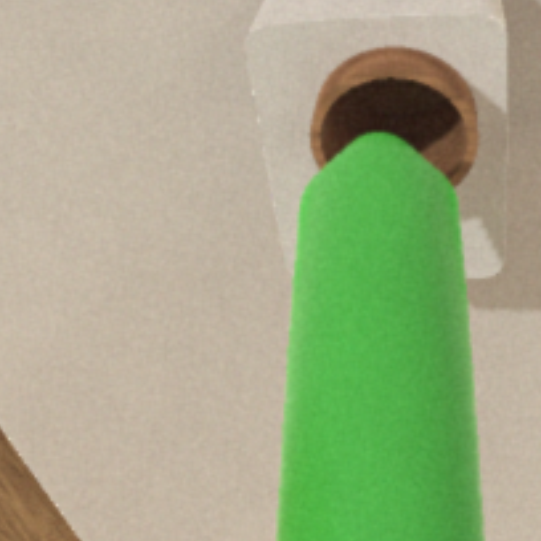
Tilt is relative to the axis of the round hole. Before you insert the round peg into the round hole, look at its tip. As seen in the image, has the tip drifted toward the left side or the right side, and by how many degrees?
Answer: The left side, 4 degrees
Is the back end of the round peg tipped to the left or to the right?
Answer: right
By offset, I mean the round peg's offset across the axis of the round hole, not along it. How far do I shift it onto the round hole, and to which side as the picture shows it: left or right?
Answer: 2.5 mm to the right
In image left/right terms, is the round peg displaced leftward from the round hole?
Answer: Yes
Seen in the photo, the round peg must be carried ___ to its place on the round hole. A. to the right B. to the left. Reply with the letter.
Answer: A
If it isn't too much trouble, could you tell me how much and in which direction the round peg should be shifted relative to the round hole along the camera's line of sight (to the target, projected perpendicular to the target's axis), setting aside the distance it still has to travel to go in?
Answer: 3.1 mm away from the camera
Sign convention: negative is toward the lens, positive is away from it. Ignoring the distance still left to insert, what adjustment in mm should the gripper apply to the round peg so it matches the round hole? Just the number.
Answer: 3.1
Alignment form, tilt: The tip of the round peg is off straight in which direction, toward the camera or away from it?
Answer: The tip is off straight by 7° toward the camera.
